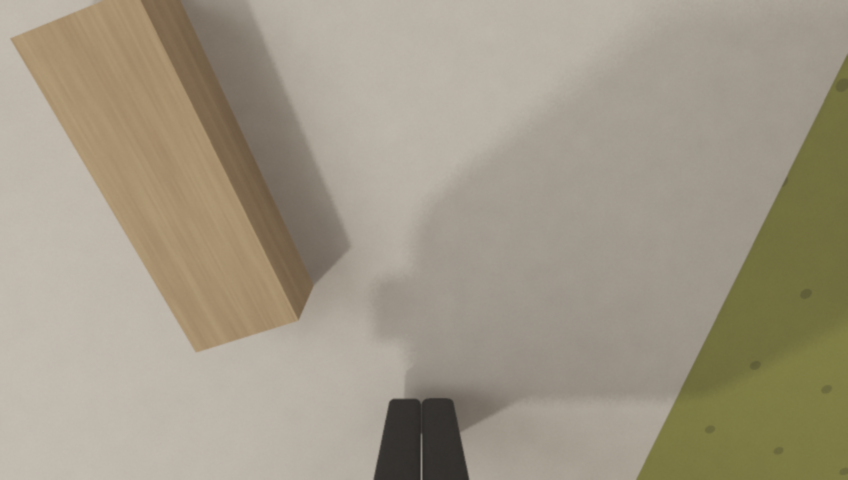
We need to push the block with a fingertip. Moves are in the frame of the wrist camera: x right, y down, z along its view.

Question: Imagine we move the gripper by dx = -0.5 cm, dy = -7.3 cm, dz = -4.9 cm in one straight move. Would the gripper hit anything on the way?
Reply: No.
